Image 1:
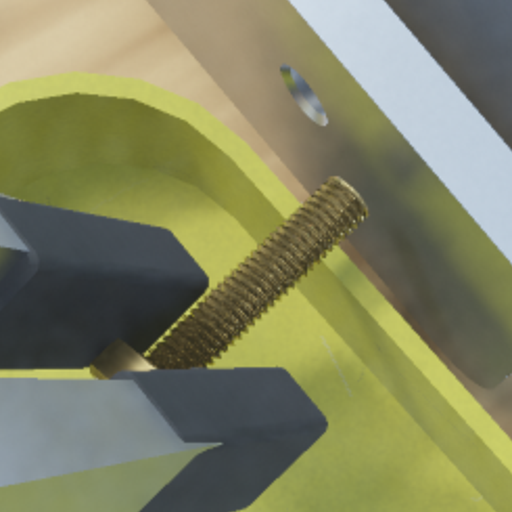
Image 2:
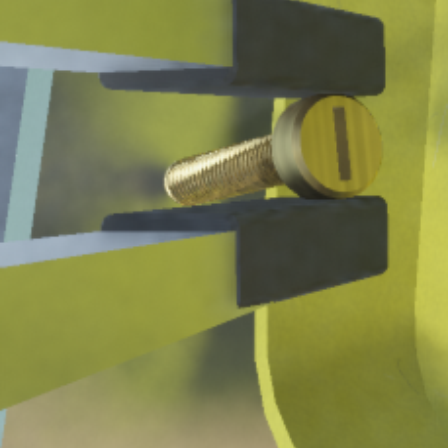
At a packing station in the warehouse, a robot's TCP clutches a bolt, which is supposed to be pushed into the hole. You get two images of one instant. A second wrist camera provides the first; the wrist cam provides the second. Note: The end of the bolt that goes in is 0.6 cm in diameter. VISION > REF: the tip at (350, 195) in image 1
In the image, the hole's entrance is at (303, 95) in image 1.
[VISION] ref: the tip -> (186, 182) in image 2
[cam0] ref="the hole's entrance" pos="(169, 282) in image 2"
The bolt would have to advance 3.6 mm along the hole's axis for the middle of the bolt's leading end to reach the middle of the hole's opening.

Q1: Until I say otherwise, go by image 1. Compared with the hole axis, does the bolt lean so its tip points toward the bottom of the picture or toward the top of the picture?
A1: up

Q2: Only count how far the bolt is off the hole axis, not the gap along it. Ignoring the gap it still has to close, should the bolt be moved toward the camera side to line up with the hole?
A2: No

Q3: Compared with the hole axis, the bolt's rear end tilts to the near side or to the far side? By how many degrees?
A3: 2 degrees to the near side

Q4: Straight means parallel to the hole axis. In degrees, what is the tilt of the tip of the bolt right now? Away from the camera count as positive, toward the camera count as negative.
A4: +2°

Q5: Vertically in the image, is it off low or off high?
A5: Low

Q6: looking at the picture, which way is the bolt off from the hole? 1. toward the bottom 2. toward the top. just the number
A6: 1
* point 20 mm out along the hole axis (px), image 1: (153, 201)
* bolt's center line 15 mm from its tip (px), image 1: (250, 291)
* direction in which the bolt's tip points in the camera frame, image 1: [0.66, -0.70, 0.29]
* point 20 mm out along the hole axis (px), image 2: (256, 289)
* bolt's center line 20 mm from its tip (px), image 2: (277, 159)
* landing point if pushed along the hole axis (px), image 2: (171, 182)
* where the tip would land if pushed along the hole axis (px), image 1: (376, 176)
